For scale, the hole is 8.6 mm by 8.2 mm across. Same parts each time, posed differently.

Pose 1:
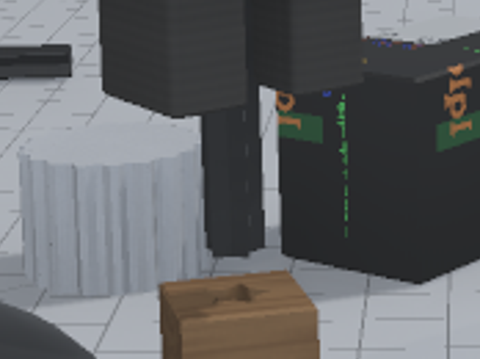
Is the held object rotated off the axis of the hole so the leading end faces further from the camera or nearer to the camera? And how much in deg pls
0.0°
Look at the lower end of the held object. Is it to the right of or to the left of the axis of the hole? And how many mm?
0.1 mm left
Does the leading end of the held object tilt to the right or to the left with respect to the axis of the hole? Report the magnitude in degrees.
0.2° right
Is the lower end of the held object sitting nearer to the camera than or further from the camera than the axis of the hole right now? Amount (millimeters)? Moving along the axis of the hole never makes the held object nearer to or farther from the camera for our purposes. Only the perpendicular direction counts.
0.2 mm further
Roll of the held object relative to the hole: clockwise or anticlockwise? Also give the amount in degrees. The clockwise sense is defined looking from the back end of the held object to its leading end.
0.0°
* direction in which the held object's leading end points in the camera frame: [0.03, 0.99, 0.14]

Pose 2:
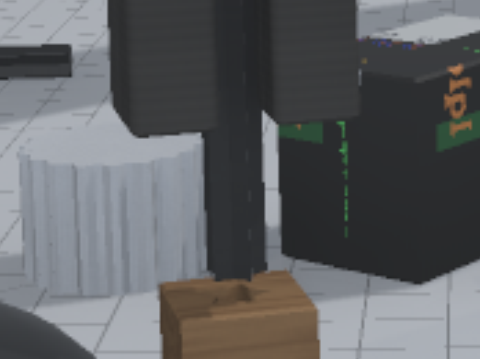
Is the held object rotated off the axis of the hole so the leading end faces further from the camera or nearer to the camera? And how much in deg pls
0.0°
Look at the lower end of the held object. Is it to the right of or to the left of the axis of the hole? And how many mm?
0.0 mm
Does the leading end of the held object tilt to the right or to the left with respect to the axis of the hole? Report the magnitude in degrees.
0.0°
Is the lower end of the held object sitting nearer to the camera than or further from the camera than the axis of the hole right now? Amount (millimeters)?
0.0 mm
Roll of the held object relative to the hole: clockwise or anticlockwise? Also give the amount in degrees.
0.0°
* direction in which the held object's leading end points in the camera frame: [0.03, 0.99, 0.14]

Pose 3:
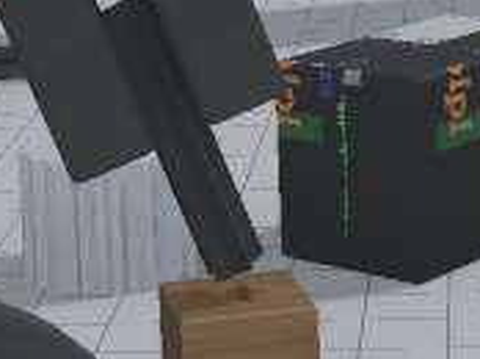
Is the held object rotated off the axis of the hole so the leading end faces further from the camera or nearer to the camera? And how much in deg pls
3.5° further
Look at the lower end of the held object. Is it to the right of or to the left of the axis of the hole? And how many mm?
0.1 mm right
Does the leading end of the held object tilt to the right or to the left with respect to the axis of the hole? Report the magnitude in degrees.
20.2° right
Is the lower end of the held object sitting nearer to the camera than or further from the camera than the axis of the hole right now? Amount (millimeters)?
0.0 mm
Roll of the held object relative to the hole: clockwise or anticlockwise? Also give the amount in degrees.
4.5° anticlockwise
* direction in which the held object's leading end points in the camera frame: [0.36, 0.91, 0.21]

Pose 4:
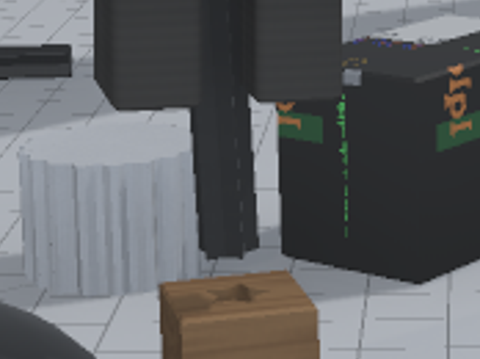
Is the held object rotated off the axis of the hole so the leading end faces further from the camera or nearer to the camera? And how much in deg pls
0.3° further
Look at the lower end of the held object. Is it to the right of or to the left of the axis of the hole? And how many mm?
0.9 mm left
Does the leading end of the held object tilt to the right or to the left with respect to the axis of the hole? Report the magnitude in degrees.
1.7° right
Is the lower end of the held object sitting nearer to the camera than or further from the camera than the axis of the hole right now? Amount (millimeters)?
1.4 mm nearer
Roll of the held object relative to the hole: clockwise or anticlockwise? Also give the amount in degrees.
0.0°
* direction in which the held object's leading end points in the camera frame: [0.06, 0.99, 0.14]

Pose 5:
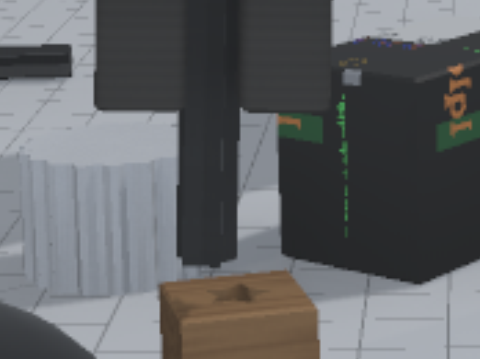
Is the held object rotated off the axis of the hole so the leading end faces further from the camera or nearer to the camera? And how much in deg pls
0.6° nearer
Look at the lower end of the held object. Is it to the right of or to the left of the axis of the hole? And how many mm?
3.8 mm left
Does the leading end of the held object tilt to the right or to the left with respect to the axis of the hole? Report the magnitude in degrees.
3.3° left
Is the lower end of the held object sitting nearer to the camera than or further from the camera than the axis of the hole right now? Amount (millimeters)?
3.2 mm nearer
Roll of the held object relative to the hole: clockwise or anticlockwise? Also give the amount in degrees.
1.0° clockwise
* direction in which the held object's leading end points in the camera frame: [-0.03, 0.99, 0.12]
